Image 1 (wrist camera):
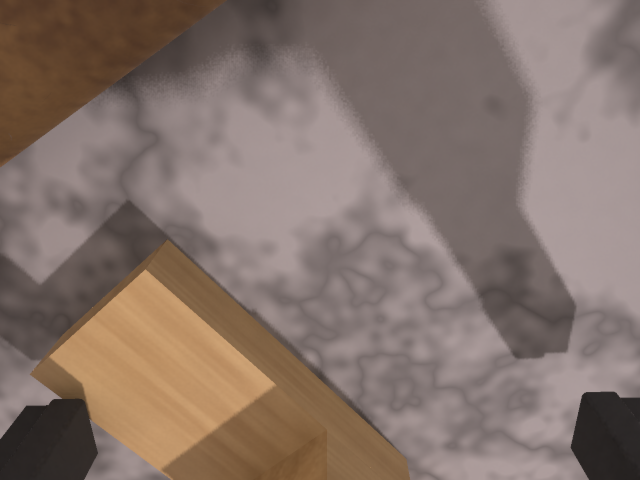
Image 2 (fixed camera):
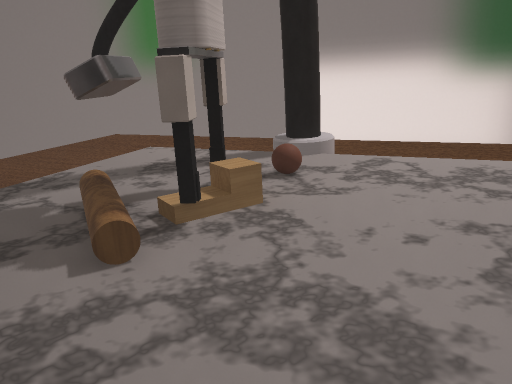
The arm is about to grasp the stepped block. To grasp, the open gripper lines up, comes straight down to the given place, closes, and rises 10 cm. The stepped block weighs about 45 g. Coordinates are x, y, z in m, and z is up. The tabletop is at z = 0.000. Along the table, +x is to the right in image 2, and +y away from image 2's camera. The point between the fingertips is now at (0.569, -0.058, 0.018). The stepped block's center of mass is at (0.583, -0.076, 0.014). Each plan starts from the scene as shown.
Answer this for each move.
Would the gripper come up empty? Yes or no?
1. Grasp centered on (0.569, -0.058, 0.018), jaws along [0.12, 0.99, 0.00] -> Yes
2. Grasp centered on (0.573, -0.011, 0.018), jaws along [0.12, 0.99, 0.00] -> Yes
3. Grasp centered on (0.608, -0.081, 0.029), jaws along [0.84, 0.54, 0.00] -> No
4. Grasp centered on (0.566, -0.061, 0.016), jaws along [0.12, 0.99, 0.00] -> Yes
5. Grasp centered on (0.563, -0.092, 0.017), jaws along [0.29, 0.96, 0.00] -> Yes
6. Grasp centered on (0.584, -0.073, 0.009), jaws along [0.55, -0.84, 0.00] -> No
